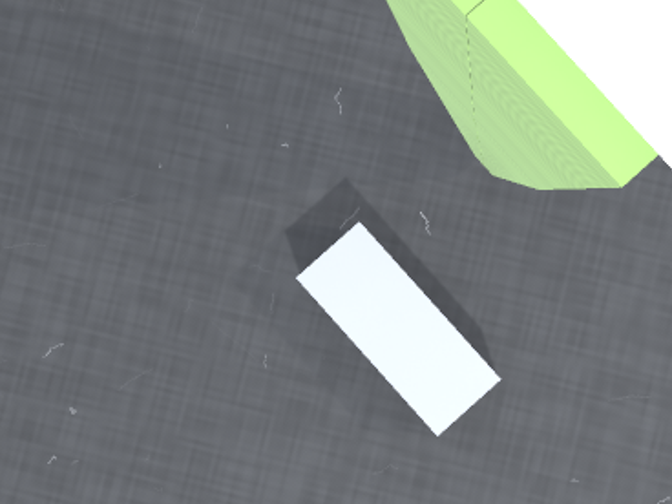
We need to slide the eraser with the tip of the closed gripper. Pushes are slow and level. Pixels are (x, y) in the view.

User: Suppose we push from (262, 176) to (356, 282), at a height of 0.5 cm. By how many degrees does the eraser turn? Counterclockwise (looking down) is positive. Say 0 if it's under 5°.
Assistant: 0
